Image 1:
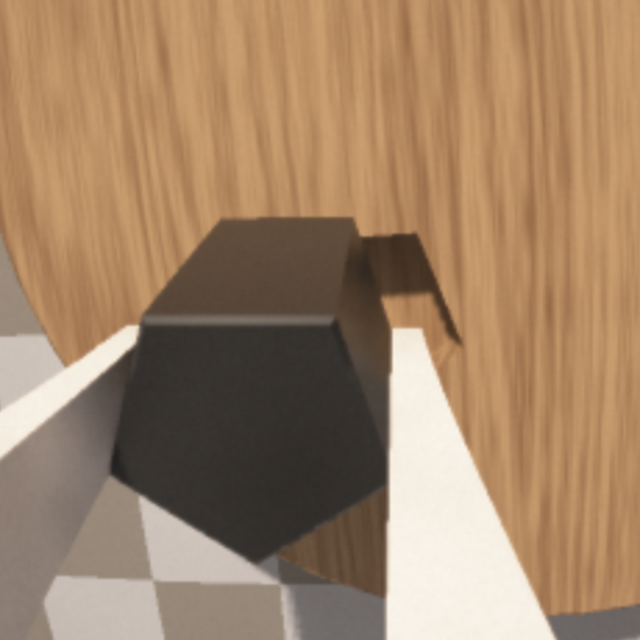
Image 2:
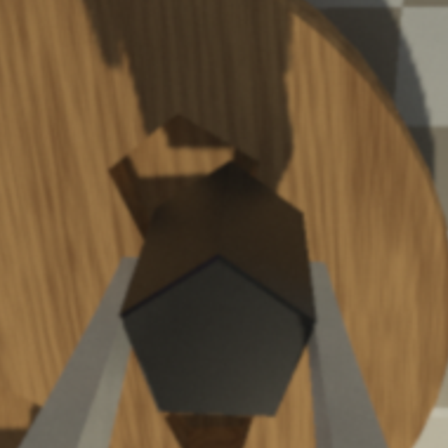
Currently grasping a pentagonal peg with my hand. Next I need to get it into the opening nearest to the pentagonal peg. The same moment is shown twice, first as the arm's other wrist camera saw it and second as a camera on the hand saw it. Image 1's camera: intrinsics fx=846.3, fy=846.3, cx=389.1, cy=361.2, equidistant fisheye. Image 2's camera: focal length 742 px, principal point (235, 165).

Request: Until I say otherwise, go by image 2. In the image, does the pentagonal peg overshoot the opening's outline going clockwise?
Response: Yes.
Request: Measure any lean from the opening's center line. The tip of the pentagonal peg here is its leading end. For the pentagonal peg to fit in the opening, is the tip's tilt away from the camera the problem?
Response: Yes
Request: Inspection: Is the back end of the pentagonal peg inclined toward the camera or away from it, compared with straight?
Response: The back end is inclined 3° toward the camera.
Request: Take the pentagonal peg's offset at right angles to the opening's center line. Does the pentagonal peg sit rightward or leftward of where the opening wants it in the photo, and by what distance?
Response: Rightward, 12.1 mm
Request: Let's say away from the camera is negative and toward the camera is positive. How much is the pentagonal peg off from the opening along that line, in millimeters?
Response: -5.1 mm
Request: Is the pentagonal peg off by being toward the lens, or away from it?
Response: Away from the lens, 5.1 mm.
